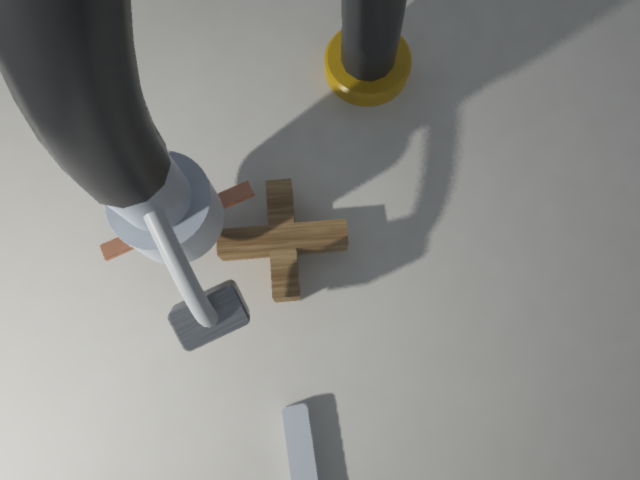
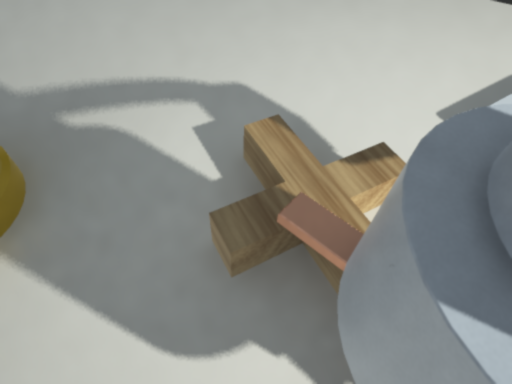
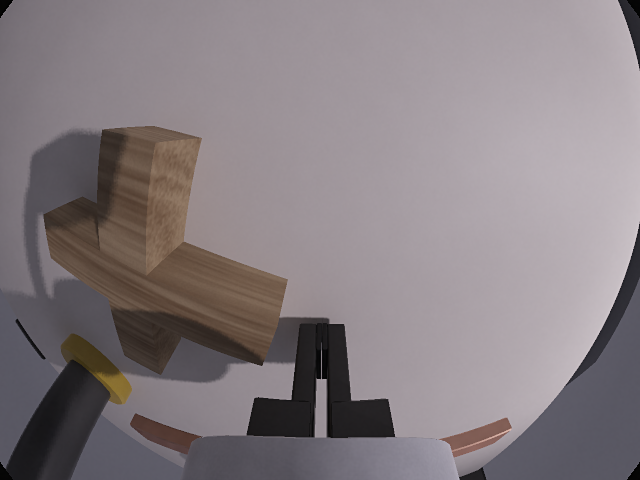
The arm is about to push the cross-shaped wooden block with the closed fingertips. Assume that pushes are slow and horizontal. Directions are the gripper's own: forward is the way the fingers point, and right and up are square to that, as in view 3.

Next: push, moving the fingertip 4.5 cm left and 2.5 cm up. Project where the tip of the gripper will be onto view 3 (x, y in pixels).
(218, 293)

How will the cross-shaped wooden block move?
It slides along with almost no turn.

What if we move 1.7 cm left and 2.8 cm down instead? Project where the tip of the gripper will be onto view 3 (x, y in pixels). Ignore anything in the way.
(290, 371)
